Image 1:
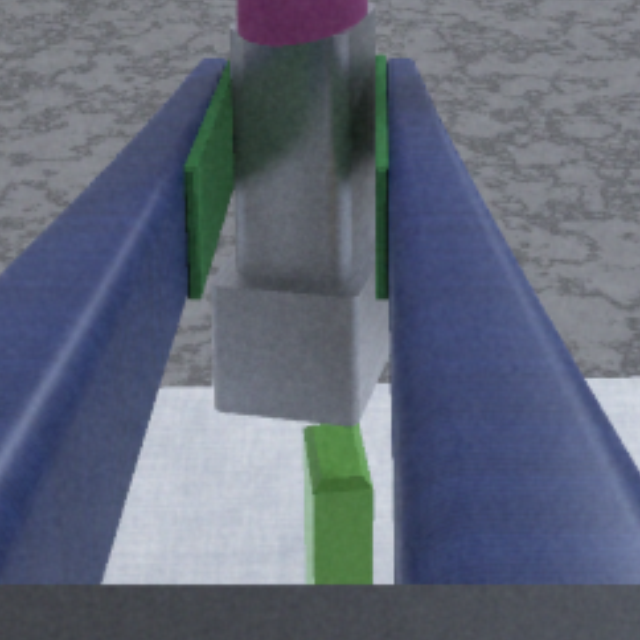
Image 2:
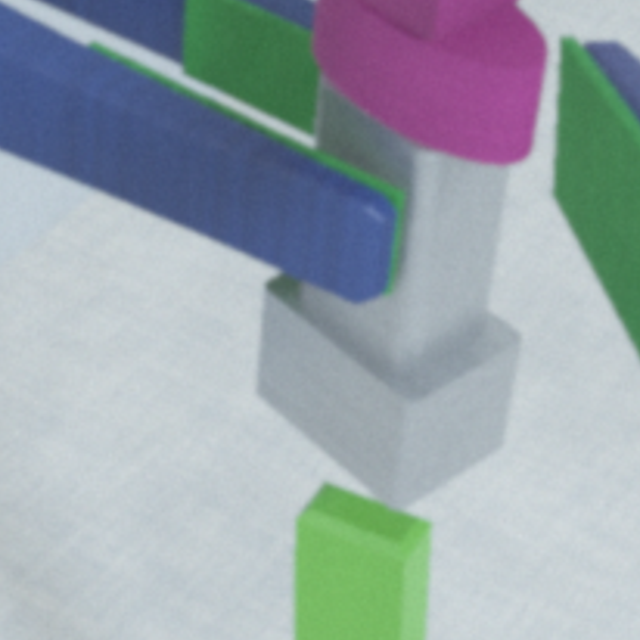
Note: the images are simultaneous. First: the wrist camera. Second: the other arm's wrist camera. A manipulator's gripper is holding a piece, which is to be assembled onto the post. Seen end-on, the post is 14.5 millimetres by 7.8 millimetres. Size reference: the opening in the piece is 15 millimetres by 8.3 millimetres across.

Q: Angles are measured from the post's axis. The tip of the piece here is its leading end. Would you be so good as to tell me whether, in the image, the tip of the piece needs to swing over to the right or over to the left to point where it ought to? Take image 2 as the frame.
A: It needs to swing 3.7° over to the right.

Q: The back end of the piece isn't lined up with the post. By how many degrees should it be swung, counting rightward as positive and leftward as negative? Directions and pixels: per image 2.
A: -3.7°

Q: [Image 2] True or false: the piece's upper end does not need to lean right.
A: true

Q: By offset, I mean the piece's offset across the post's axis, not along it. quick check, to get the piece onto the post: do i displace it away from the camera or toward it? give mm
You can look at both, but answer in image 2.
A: toward the camera, 3.1 mm

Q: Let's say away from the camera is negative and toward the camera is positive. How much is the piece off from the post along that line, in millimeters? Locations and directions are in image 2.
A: -3.1 mm

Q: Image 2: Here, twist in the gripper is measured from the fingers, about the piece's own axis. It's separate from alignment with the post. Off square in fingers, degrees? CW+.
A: +12.1°

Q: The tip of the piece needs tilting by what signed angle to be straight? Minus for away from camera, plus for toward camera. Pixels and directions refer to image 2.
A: +2.2°

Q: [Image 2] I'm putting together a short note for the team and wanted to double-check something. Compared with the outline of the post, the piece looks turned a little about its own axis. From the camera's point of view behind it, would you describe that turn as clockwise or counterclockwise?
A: Clockwise

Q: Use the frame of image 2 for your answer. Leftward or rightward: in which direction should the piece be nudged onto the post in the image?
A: Leftward
